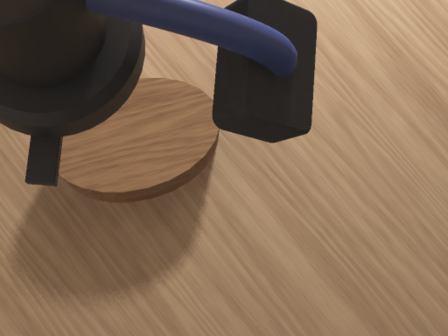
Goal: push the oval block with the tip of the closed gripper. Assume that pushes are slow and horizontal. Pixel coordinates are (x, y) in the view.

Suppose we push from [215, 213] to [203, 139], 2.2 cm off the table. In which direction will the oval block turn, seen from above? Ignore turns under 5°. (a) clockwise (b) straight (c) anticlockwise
c
